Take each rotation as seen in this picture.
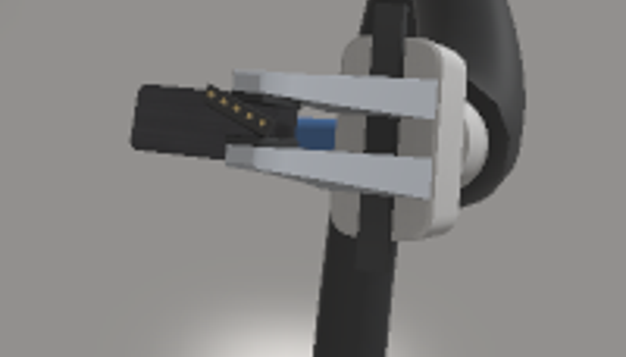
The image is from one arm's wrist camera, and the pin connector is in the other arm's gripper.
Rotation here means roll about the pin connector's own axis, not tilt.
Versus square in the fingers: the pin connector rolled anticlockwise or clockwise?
Clockwise
